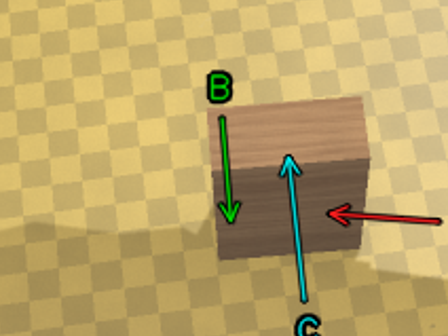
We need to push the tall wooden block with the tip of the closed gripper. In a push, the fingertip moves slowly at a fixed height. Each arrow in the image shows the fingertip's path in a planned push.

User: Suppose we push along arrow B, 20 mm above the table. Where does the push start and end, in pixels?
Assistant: From [222, 118] to [230, 220]

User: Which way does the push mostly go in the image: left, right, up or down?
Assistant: down

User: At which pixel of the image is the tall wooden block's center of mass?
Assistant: [287, 182]

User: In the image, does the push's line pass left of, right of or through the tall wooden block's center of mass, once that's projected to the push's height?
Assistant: Left of it

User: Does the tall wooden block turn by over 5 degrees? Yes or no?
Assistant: Yes
